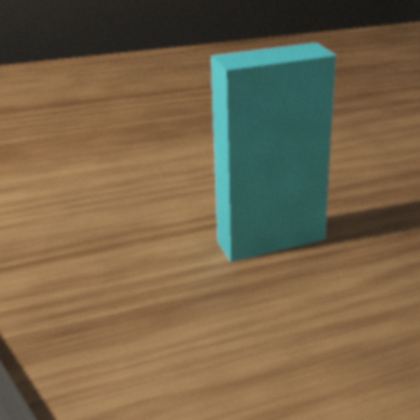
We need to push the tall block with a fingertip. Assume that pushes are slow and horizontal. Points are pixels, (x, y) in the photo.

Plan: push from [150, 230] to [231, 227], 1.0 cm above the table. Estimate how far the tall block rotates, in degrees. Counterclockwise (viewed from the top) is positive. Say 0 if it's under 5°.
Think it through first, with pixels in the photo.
In the photo, it goes mostly right.
The center of mass is at [272, 154]. Projected to the push's height, it's at [272, 226].
The push's line passes through the center of mass.
Pushing right, through the center of mass, slides it with almost no turn.
Answer: 0
